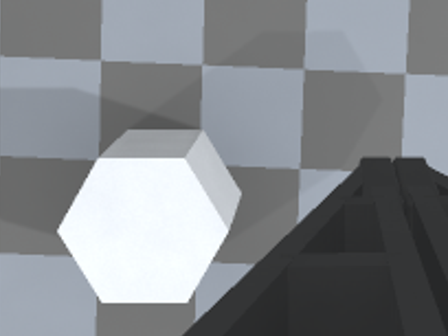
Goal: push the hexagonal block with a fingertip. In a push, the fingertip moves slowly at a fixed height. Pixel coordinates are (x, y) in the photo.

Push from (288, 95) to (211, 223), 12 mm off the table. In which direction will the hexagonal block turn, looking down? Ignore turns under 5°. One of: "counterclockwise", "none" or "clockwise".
clockwise
